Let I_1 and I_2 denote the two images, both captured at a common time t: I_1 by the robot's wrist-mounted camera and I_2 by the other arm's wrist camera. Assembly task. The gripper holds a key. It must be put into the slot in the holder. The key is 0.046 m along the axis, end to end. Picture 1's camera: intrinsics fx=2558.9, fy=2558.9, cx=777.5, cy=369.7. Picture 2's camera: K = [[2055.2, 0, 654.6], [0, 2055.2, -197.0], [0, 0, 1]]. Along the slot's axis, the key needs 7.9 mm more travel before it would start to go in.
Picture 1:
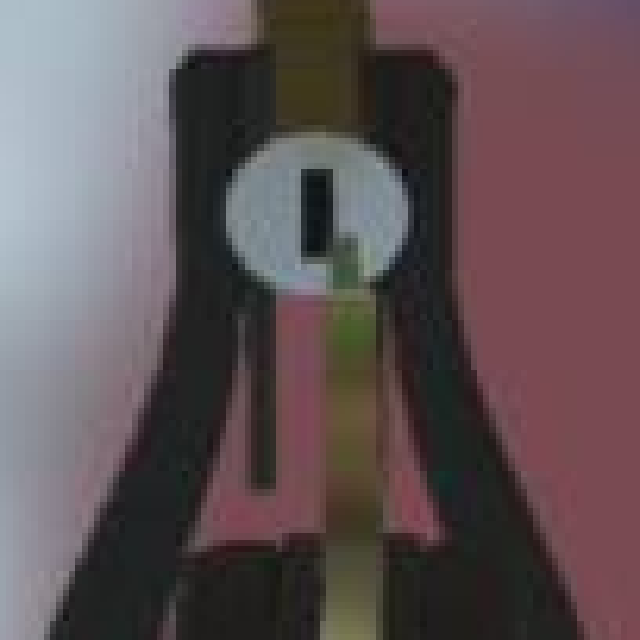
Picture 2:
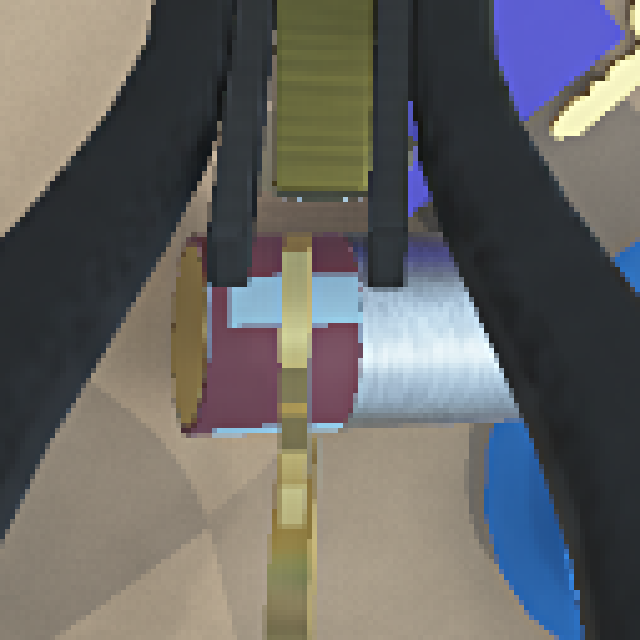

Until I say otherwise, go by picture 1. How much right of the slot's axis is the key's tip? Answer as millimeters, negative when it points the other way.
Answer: +1.7
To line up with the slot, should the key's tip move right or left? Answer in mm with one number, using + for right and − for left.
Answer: -1.7
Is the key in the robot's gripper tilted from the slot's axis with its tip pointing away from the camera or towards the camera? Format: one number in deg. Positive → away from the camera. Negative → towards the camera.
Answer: 0
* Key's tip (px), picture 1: (342, 261)
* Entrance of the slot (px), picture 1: (317, 215)
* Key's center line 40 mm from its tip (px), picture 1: (351, 568)
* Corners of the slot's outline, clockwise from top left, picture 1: (299, 168), (334, 168), (334, 260), (300, 261)
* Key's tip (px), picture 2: (297, 243)
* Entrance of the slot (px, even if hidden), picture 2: (324, 149)
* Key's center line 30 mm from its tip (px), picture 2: (292, 572)
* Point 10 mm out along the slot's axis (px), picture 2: (320, 269)
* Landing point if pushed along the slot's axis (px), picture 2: (299, 148)
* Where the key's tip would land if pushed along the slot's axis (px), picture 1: (340, 214)
